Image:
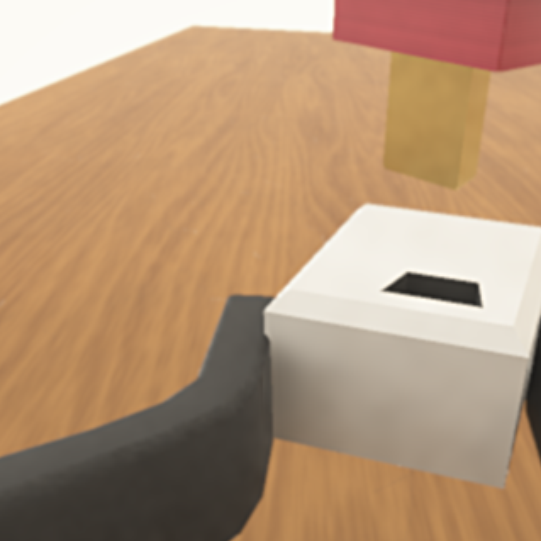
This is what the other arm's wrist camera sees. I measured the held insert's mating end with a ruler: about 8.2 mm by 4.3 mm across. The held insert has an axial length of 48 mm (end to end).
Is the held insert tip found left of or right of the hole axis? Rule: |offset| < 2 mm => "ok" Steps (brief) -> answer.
Tip at (433, 174), hole at (436, 287)
Gap along the axis ≈ 9.3 mm
Pushed straight in, it lands at (424, 271)
Its miss has a component of 13.9 px left
Scale that way ≈ 10.62 px/mm
Offset = 13.9 / 10.62 = 1.3 mm
Answer: ok
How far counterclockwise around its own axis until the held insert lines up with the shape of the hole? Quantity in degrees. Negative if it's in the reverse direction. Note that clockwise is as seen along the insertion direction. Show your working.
Across its tip, its midline runs from (398, 164) to (470, 186)
Matched to the hole, that would run from (389, 168) to (478, 181)
So it's rolled about 24° clockwise
Answer: +24
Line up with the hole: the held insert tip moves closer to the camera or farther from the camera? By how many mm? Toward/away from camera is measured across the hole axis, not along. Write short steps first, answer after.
Tip at (433, 174), hole at (436, 287)
Gap along the axis ≈ 9.3 mm
Pushed straight in, it lands at (424, 271)
Its miss has a component of 15.2 px farther from the camera
Scale that way ≈ 4.37 px/mm
Offset = 15.2 / 4.37 = 3.5 mm
Answer: 3.5 mm closer
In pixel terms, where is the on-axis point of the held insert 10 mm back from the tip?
(446, 53)
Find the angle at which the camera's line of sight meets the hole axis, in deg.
65
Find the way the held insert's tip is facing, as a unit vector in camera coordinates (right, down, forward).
[-0.05, 0.83, 0.56]
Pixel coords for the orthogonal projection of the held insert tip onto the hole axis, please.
(447, 187)
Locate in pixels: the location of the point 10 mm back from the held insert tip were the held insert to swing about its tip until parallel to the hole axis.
(444, 53)
